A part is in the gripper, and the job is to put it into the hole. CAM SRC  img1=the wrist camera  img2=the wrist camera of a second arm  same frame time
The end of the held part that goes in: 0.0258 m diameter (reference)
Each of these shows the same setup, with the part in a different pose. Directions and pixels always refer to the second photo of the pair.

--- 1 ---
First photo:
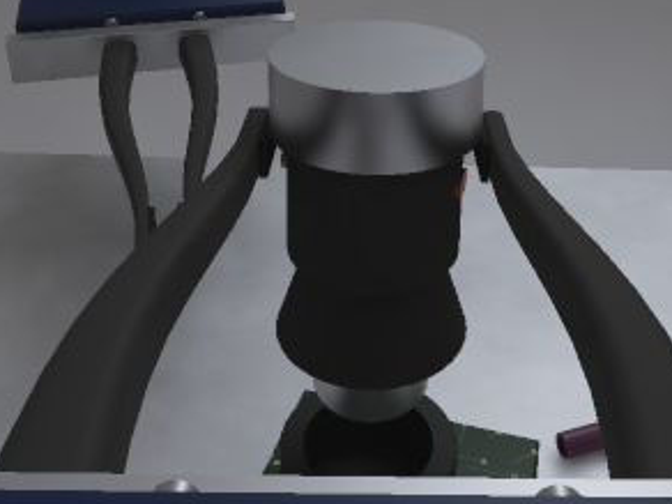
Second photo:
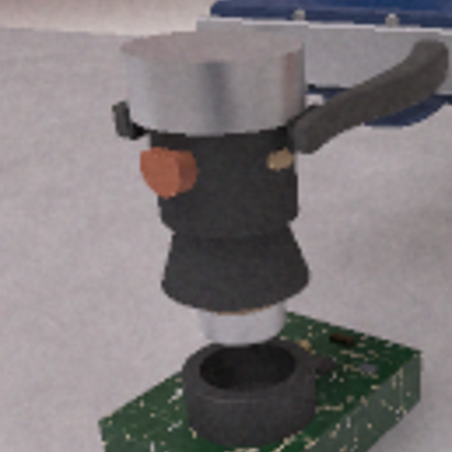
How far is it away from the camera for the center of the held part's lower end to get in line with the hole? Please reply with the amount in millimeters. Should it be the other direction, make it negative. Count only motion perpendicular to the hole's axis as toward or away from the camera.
1.0
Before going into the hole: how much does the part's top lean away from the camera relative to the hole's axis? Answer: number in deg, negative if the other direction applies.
-0.2
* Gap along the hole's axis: 14.6 mm

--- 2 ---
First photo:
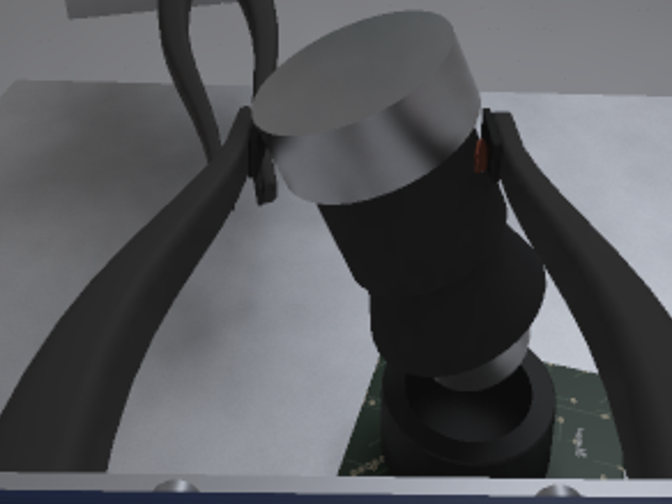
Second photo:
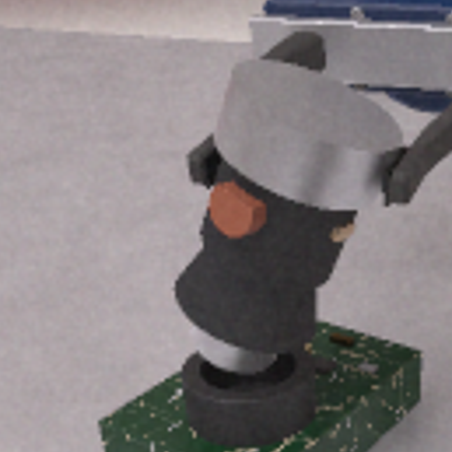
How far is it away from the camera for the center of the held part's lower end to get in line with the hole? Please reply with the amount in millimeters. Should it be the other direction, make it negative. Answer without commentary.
2.0
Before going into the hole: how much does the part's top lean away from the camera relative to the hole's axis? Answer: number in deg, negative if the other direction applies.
-10.3
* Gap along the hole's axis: 8.6 mm

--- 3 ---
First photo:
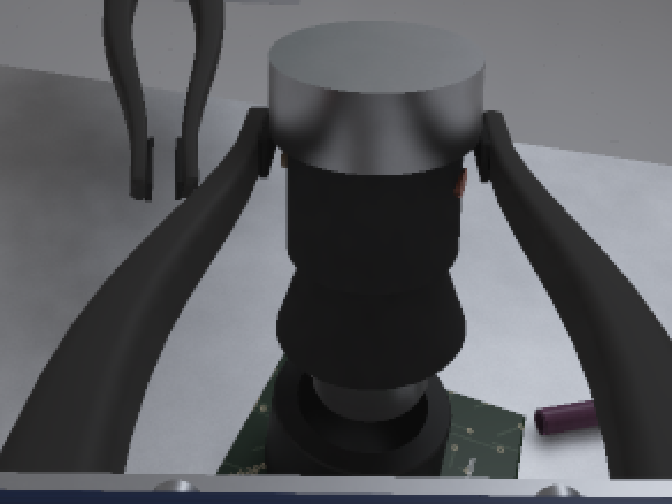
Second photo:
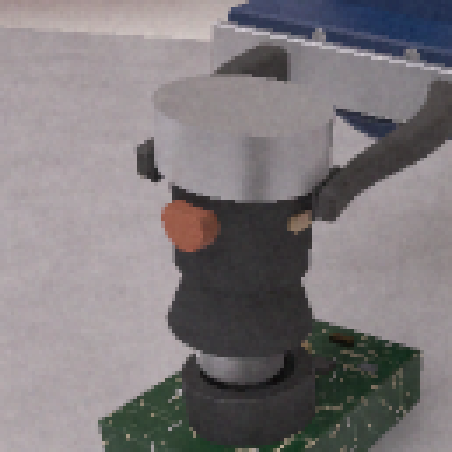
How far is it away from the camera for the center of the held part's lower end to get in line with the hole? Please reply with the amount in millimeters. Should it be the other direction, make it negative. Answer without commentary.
1.3
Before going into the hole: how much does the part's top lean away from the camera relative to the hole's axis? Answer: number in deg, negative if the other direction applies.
-5.8
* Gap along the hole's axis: 3.0 mm

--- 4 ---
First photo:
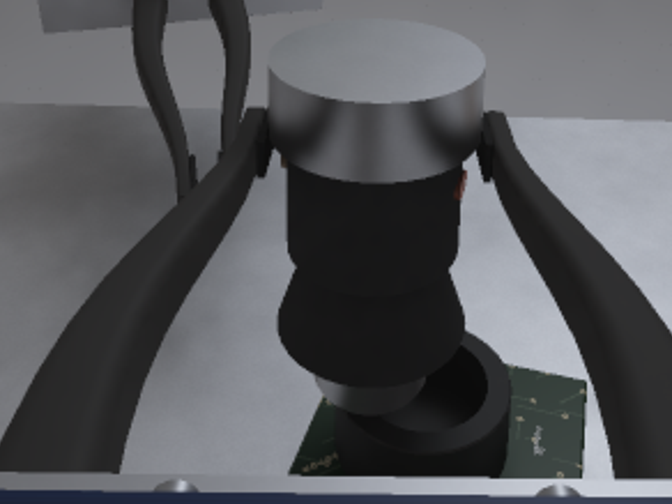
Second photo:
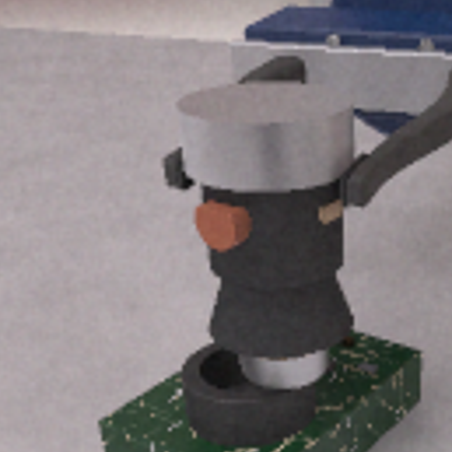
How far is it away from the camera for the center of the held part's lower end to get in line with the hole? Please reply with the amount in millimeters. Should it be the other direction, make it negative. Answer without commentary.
5.3
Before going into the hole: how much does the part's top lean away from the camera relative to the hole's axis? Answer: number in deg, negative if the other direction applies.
0.0
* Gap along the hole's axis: 1.7 mm
